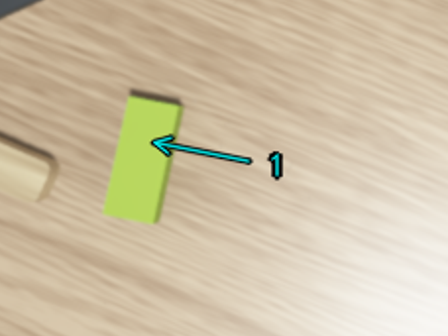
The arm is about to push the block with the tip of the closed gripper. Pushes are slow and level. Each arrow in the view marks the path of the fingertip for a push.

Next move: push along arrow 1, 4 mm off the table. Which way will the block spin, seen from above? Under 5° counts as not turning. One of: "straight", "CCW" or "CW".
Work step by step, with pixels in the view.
The push goes from [249, 161] to [154, 142].
In the view, it goes mostly left.
The center of mass is at [144, 159].
The push's line passes above the center of mass.
Pushing left, above the center of mass, turns it counterclockwise.
Answer: CCW
